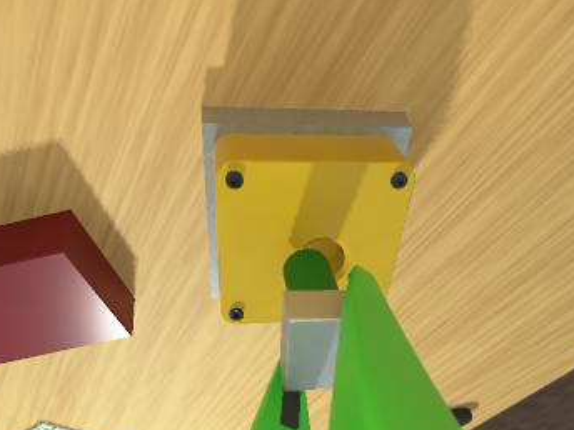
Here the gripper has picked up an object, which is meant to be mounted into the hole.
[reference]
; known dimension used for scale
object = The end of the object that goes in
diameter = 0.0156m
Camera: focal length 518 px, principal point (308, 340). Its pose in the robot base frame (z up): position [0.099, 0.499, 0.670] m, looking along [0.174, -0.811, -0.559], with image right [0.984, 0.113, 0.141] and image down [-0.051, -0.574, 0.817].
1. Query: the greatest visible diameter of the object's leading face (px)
47
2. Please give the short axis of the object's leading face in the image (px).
41
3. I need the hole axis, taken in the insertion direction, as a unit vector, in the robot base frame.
[0.00, -0.20, -0.98]
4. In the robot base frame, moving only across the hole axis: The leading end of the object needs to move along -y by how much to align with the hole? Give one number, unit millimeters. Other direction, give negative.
0.2
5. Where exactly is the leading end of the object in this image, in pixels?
(306, 270)
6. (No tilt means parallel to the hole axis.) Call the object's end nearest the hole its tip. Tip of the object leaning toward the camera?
No
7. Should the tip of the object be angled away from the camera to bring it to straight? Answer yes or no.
no
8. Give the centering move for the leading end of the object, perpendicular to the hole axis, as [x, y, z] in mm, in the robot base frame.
[6.1, -0.2, 0.0]
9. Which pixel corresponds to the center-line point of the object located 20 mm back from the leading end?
(316, 302)
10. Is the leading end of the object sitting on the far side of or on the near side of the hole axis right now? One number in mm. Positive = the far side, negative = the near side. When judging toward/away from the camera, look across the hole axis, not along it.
-2.1
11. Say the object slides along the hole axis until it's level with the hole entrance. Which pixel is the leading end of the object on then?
(304, 262)
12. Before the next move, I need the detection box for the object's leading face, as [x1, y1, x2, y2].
[283, 248, 329, 290]
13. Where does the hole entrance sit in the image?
(322, 263)
